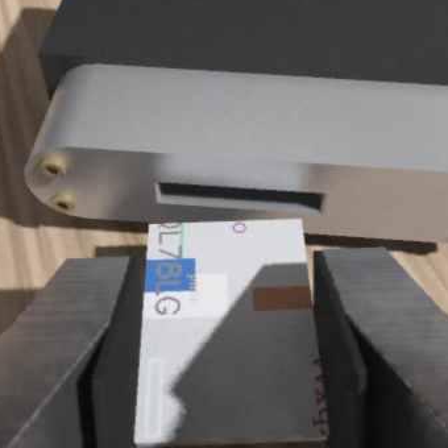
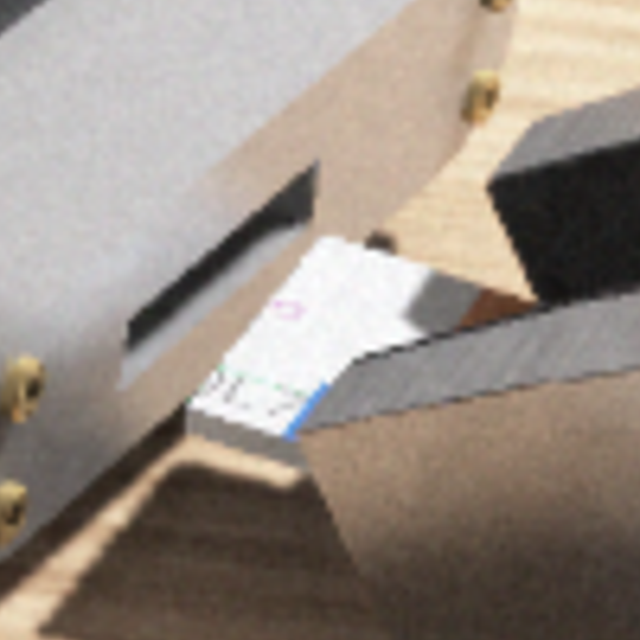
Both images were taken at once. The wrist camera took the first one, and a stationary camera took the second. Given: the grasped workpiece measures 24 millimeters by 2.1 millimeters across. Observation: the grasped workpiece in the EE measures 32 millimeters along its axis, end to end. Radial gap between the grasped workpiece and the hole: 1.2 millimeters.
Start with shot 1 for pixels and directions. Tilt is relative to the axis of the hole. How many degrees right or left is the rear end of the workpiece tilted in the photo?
6° right.
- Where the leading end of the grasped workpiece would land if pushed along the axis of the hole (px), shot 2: [203, 313]
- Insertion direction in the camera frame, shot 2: [-0.93, -0.28, 0.22]
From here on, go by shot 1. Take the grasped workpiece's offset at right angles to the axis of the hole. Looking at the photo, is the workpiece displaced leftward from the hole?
Yes
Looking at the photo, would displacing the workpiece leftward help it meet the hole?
No
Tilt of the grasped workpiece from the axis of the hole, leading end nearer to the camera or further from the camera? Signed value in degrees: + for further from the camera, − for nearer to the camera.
-2
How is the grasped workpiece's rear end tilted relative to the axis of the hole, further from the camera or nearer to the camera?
Further
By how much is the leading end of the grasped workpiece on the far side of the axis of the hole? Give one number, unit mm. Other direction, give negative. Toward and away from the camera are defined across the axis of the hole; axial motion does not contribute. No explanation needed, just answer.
2.3
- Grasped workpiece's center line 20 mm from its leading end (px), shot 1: [229, 347]
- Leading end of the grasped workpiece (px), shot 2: [253, 331]
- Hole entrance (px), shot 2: [222, 271]
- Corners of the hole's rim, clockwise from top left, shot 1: [158, 184], [324, 195], [320, 212], [159, 201]
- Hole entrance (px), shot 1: [240, 198]
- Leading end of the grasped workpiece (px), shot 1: [225, 224]
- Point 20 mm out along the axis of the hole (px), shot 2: [496, 366]
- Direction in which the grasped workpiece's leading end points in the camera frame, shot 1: [-0.03, -0.74, 0.67]
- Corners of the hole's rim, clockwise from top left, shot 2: [132, 322], [317, 165], [308, 222], [123, 382]
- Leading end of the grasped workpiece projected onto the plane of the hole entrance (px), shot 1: [227, 205]
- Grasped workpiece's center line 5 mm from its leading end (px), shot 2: [324, 353]
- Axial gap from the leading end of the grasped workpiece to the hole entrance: 3.7 mm
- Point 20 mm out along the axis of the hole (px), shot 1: [232, 313]
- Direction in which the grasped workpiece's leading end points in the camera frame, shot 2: [-0.95, -0.28, 0.11]
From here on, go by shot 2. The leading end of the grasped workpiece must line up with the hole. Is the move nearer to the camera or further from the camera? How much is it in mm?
0.7 mm further
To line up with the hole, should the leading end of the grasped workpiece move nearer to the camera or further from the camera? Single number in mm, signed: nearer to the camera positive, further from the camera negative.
-0.7
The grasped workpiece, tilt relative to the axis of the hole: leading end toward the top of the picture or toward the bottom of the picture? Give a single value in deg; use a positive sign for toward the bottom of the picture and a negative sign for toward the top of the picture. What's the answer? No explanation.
2
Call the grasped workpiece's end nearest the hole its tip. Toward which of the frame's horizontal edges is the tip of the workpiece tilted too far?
Toward the bottom edge
